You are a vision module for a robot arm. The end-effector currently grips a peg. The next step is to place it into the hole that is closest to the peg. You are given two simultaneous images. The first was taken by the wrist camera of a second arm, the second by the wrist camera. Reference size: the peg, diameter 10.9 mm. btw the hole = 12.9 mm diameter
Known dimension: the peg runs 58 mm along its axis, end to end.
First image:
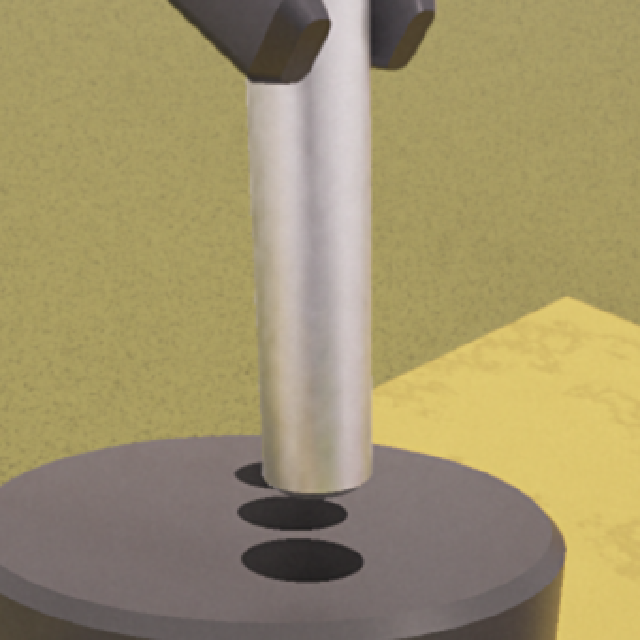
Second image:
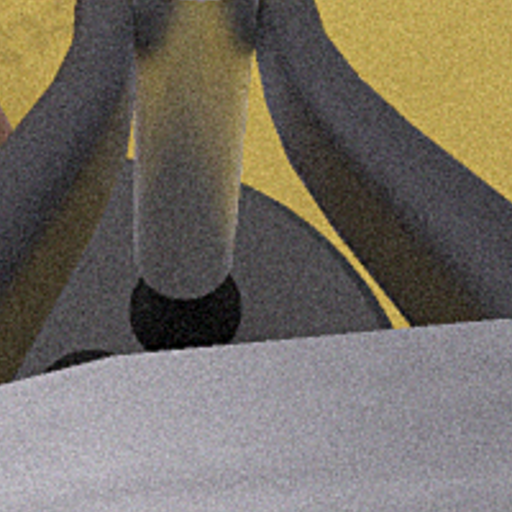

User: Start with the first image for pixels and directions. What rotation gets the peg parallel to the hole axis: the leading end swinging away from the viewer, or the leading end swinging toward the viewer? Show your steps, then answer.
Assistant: If it were straight, the peg would be seen about 73° from end-on
It's seen about 68° from end-on
Its tail end leans 73 - 68 = 5° toward the viewer, so its leading end points away from the viewer
Answer: Toward
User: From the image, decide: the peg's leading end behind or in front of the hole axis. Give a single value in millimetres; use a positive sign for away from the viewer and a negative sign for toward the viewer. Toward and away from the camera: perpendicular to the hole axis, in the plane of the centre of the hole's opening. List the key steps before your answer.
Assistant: The first image: leading end at (317, 482), hole at (302, 559)
The second image: leading end at (183, 255), hole at (185, 308)
Let g be the gap along the axis, d the offset away from the first image's camera, and s the offset to the right in the first image
s ≈ 1.3 mm
In the first image it looks 7.8 mm out along the axis: 0.93 g + 0.36 d = 7.8
In the second image it looks 0.7 mm across the axis (right is positive): -0.85 d - 0.52 s = 0.7
Solving: g = 9.0 mm, d = -1.6 mm
Answer: -1.6
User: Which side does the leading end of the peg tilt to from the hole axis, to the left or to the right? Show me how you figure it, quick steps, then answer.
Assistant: Leading end at (317, 482)
30 mm back along its center line: (310, 175)
If it were straight, that would be at (327, 172)
The difference has a component of 17.0 px to the left
At about 10.95 px/mm, that's 17.0 / 10.95 = 1.6 mm
Its tail end leans asin(1.6 / 30) = 3° that way, so its leading end points to the right
Answer: Right
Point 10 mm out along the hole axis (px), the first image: (305, 467)
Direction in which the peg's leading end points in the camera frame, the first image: [0.06, 0.91, 0.40]
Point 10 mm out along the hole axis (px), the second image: (178, 269)
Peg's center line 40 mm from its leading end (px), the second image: (192, 56)
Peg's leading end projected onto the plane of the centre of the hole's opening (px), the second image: (188, 291)
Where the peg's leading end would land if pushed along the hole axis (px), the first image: (314, 565)
